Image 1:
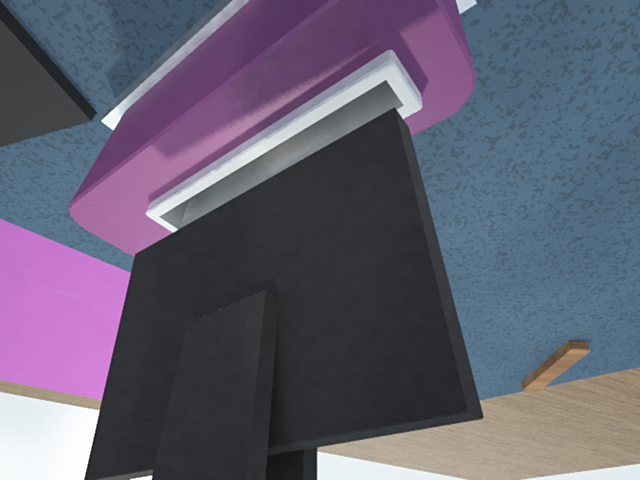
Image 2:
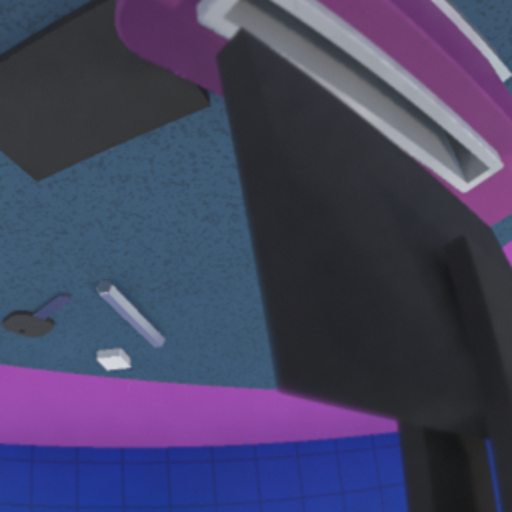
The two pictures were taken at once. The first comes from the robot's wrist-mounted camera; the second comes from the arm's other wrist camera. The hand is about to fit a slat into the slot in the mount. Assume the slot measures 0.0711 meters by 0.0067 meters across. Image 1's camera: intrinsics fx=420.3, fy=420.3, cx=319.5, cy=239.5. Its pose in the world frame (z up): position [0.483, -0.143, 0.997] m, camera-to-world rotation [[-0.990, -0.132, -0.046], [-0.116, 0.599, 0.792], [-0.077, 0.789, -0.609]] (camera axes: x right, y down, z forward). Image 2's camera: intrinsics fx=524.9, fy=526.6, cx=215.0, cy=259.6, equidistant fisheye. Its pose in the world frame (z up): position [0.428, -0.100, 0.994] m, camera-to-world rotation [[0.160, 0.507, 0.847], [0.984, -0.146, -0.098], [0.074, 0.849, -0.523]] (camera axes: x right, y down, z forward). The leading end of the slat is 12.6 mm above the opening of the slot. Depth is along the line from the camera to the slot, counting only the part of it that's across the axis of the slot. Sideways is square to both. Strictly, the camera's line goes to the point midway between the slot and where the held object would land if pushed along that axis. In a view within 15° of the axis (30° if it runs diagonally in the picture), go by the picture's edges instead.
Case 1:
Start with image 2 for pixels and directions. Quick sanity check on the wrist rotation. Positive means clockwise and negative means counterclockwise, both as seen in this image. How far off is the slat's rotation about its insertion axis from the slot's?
2°

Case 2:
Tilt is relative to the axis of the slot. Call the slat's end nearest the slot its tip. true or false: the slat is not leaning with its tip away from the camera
false

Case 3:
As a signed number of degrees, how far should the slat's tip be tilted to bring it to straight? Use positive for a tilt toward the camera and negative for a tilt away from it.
+7°

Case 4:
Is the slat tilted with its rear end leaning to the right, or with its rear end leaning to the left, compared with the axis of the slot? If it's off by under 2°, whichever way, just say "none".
right

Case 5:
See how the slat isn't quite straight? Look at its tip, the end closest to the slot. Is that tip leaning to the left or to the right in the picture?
Left

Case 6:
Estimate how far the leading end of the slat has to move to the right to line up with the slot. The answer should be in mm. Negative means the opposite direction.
+3.3
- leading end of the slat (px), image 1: (250, 200)
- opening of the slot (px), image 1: (260, 170)
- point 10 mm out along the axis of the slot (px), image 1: (253, 202)
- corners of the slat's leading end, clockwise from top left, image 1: (135, 253), (394, 106), (408, 126), (154, 262)
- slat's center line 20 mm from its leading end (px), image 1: (245, 285)
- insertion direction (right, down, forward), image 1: [0.08, -0.79, 0.61]
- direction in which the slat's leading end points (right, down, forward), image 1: [-0.05, -0.82, 0.56]
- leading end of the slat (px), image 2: (389, 157)
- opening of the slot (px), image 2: (388, 104)
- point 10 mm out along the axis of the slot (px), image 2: (404, 143)
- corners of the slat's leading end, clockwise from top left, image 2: (241, 25), (491, 228), (471, 242), (215, 55)
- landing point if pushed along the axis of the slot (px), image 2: (370, 107)
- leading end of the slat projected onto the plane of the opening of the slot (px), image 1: (260, 159)

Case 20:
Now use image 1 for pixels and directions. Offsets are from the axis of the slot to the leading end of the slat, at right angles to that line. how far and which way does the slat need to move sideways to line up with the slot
0.7 mm right

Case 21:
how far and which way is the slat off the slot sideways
0.7 mm left
